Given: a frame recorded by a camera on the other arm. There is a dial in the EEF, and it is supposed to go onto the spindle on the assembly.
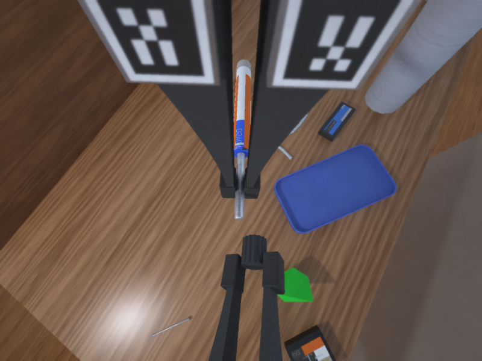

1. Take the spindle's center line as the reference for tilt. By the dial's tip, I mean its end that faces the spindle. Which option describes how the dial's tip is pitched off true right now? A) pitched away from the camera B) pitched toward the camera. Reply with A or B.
A

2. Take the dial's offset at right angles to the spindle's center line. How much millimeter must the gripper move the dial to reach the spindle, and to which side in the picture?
9.4 mm to the left

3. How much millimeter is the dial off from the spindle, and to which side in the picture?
9.4 mm to the right

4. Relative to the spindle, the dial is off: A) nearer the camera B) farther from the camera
B

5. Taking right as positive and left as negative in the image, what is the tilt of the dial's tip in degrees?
3.2°

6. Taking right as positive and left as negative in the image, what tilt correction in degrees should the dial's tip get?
-3.2°

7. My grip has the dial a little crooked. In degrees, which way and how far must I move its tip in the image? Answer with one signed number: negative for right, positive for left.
3.2°
